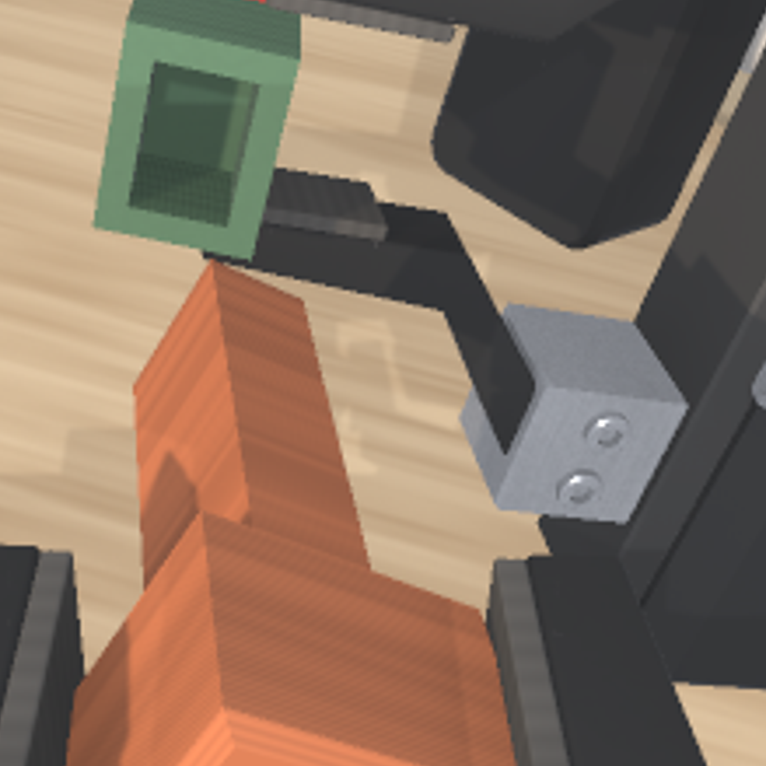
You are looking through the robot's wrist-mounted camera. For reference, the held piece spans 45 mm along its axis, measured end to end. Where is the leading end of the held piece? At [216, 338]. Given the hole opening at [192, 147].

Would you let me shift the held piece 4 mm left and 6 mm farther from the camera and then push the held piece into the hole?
Not yet. That move goes the wrong way. Tilt the held piece's tail end 8 deg left, pivoting on its tip. Roll it 18 deg counterclockwise, as seen from its tail end. Move the held piece 4 mm left and 6 mm closer to the camera. Then guide it straight in.

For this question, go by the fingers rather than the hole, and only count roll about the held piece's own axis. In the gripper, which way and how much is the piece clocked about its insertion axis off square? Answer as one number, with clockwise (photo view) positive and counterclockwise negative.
30°

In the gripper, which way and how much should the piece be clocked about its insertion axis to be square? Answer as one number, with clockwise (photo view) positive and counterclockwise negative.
-30°

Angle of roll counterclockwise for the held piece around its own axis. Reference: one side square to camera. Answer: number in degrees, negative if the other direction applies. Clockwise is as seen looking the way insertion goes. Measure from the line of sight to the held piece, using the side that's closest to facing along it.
-36
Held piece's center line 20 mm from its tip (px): [242, 520]
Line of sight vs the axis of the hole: 24 deg
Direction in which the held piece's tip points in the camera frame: [-0.11, -0.59, 0.80]
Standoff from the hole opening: 19 mm
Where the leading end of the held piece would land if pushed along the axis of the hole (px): [227, 220]
